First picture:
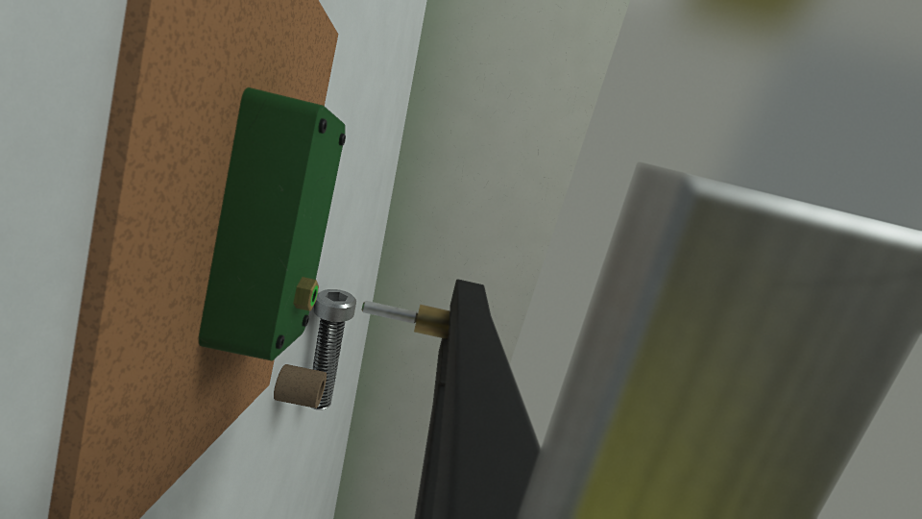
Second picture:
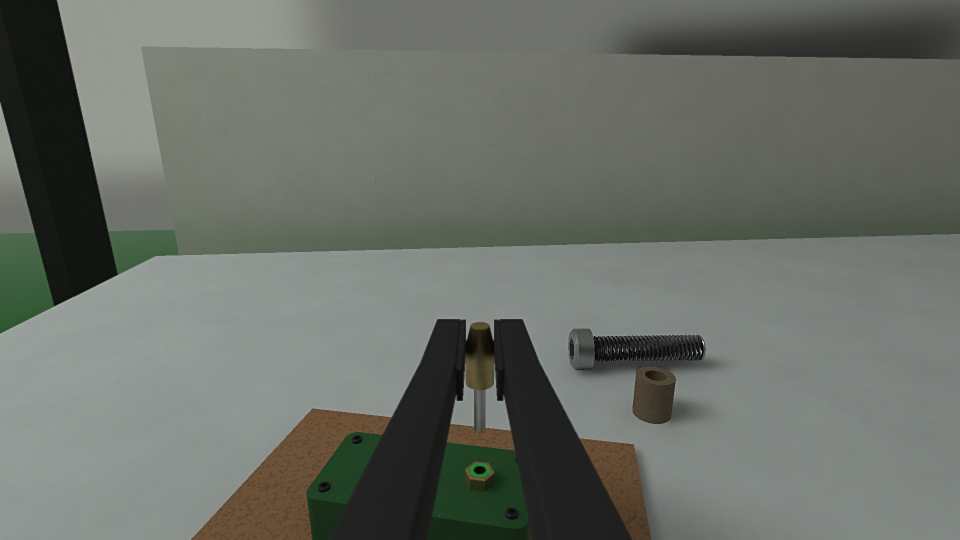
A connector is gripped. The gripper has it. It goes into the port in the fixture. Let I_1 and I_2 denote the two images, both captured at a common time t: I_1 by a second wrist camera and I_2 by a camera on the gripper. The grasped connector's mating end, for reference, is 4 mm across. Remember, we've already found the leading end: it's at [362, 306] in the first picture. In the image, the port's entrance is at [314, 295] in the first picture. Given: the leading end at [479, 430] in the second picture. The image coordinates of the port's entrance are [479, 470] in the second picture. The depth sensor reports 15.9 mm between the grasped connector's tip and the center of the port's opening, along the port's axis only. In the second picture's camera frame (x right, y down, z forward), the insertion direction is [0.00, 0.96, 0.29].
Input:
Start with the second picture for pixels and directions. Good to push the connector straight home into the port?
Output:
Yes. It's lined up and straight, so push it straight in.
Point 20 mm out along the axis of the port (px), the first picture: [375, 308]
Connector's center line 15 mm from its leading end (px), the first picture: [407, 316]
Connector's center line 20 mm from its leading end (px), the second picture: [479, 377]
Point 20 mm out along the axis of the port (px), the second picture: [479, 419]
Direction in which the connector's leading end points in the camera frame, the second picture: [0.00, 0.96, 0.29]
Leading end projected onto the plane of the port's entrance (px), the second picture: [479, 470]
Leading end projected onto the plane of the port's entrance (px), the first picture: [314, 295]
